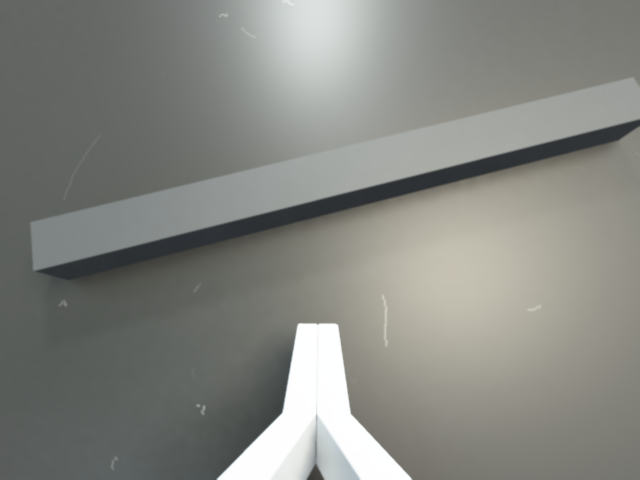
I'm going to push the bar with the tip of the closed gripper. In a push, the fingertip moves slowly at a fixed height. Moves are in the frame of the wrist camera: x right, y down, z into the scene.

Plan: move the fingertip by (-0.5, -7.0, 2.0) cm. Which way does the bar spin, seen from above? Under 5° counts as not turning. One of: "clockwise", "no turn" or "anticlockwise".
clockwise
